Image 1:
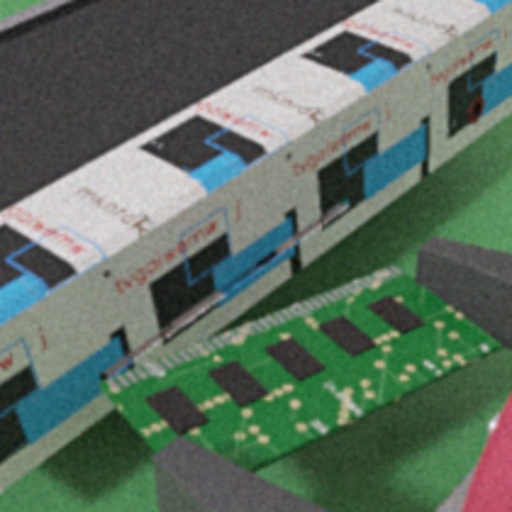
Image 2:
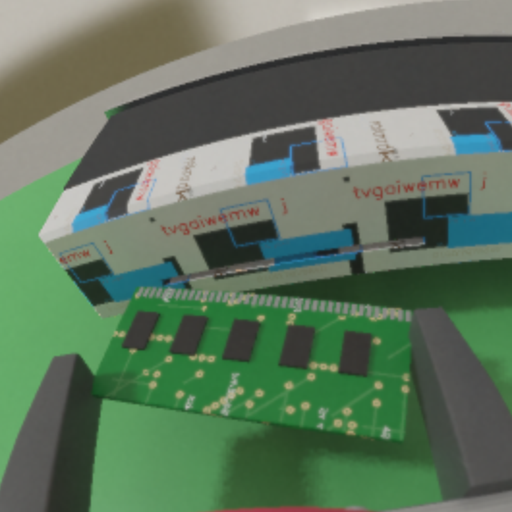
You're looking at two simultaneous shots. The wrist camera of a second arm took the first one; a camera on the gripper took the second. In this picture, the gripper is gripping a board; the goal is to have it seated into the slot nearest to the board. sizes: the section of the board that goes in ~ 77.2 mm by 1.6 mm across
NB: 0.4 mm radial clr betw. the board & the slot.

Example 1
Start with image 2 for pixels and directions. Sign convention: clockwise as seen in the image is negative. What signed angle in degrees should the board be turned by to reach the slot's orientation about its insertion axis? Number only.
9
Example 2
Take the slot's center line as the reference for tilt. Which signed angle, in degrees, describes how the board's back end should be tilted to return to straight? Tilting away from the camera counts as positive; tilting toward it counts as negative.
-3°
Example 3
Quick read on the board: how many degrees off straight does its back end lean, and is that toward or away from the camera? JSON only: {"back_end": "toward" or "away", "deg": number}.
{"back_end": "away", "deg": 3}
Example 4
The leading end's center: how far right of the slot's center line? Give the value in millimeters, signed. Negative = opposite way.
-5.3
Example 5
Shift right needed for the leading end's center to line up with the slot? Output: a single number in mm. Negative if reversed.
5.3
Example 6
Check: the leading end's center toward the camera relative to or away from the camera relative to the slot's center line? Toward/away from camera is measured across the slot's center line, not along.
Away
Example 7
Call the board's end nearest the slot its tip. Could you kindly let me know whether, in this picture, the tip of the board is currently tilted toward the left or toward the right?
The tip is tilted toward the right.
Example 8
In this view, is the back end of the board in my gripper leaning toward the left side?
Yes
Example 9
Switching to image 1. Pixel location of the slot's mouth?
(236, 282)
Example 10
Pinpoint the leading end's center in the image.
(260, 320)
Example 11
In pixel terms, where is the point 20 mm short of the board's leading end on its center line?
(315, 369)
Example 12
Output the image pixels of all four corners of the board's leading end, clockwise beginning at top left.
(106, 379), (388, 266), (388, 272), (106, 385)
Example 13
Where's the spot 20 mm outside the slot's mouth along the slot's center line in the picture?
(300, 318)
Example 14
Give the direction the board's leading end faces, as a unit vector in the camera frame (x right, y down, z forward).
[-0.66, -0.51, 0.55]
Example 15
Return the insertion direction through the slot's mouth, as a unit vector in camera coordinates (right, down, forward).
[-0.79, -0.42, 0.45]
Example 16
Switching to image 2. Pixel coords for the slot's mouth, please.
(286, 259)
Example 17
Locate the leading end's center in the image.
(266, 296)
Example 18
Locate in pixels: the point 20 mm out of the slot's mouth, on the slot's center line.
(286, 311)
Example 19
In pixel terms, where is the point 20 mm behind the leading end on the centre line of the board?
(248, 357)
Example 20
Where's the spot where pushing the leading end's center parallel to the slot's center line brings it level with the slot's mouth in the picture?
(267, 263)
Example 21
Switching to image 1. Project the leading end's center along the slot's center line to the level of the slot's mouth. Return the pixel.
(218, 296)
